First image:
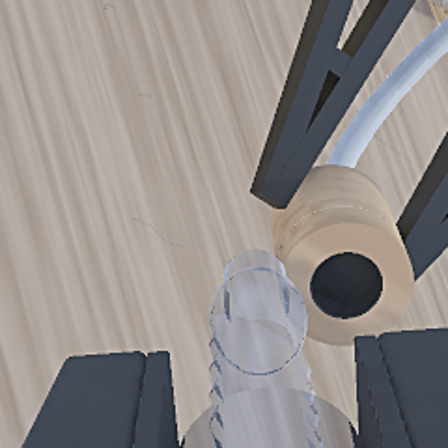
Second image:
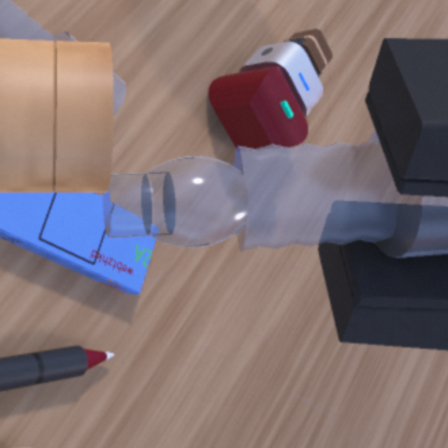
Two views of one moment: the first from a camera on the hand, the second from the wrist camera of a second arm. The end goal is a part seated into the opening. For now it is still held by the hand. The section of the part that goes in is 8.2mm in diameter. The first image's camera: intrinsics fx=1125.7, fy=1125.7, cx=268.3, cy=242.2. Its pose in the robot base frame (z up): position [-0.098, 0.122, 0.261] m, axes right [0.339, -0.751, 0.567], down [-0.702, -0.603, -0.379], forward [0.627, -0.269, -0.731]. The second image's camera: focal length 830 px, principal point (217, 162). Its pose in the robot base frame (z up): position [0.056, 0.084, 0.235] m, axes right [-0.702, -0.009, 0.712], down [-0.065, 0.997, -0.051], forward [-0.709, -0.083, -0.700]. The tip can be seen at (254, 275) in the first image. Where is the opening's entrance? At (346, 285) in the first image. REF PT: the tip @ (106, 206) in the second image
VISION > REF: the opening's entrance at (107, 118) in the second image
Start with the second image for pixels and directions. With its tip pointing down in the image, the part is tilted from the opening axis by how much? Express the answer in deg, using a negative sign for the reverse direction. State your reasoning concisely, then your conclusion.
Tip at (106, 206)
30 mm back along its center line: (325, 194)
If it were straight, that would be at (330, 206)
The difference has a component of 11.3 px up in the image
At about 7.35 px/mm, that's 11.3 / 7.35 = 1.5 mm
Its rear end leans asin(1.5 / 30) = 3° that way, so its tip points down in the image
=> 3

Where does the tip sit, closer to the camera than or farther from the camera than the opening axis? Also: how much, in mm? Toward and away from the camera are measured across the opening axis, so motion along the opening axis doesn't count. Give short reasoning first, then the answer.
The second image: tip at (106, 206), opening at (107, 118)
The first image: tip at (254, 275), opening at (346, 285)
Let g be the gap along the axis, d the offset away from the second image's camera, and s the offset downward in the second image
s ≈ 11.0 mm
In the second image it looks 0.1 mm out along the axis: 1.0 g - 0.07 d = 0.1
In the first image it looks -11.3 mm across the axis (right is positive): -0.78 d - 0.63 s = -11.3
Solving: g = 0.5 mm, d = 5.6 mm
=> 5.6 mm farther

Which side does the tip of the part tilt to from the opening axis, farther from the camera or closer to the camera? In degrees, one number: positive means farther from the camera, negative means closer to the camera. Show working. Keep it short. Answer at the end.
Tip at (106, 206)
30 mm back along its center line: (325, 194)
If it were straight, that would be at (330, 206)
The difference has a component of 4.2 px farther from the camera
At about 2.49 px/mm, that's 4.2 / 2.49 = 1.7 mm
Its rear end leans asin(1.7 / 30) = 3° that way, so its tip points closer to the camera
=> -3
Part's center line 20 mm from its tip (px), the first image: (261, 358)
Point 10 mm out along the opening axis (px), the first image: (355, 319)
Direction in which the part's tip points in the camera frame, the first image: [-0.05, -0.45, 0.89]
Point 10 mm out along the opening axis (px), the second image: (188, 119)
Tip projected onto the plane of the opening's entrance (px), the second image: (103, 206)
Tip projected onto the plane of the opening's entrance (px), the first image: (254, 274)

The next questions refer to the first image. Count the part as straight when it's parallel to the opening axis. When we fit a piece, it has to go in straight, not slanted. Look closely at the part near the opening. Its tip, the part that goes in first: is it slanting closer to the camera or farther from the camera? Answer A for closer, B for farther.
A

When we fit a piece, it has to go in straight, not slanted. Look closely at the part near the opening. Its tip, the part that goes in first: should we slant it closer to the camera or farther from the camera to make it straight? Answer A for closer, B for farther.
B
